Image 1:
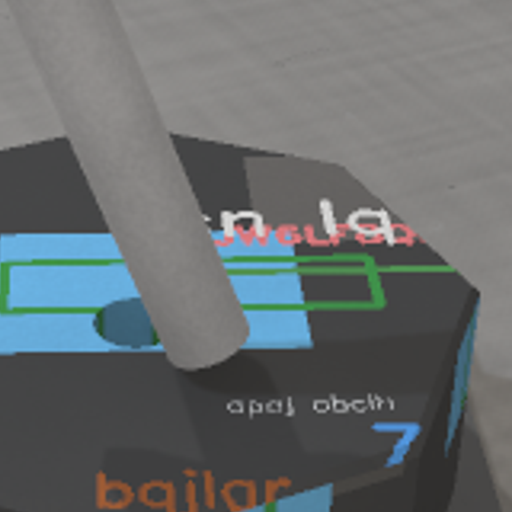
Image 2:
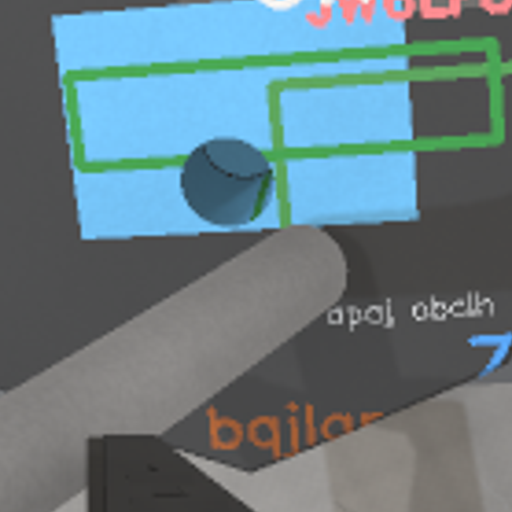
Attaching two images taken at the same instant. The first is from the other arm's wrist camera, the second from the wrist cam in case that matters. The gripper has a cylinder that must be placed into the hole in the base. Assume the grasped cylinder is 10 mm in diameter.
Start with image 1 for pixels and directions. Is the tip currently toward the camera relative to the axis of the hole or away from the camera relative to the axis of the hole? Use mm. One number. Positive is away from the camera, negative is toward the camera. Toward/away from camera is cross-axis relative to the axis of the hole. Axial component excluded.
-9
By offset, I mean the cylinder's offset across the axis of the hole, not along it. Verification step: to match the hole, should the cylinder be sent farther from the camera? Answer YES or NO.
YES
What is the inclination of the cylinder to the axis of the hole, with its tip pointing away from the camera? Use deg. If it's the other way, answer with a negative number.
-4
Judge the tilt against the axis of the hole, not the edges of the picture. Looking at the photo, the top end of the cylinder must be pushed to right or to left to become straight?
right
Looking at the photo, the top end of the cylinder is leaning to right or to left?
left
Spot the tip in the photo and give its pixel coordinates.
(208, 341)
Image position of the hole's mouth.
(136, 322)
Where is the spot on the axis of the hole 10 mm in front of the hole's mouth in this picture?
(136, 252)
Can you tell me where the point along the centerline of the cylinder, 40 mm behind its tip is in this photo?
(75, 38)
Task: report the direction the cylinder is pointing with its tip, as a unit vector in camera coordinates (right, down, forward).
[0.37, 0.81, 0.45]
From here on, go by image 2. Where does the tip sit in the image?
(305, 268)
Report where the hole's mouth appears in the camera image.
(227, 182)
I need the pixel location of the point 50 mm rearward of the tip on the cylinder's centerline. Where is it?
(38, 446)
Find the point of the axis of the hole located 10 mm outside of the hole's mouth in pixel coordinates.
(216, 212)
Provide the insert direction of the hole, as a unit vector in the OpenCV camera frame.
[0.20, -0.25, 0.95]
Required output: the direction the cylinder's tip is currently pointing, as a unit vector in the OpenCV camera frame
[0.54, -0.19, 0.82]
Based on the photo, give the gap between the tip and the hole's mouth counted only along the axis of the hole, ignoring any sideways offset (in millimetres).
4 mm
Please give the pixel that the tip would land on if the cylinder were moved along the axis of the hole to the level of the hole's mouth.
(307, 256)
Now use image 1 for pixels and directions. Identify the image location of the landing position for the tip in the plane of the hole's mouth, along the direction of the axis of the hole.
(207, 367)
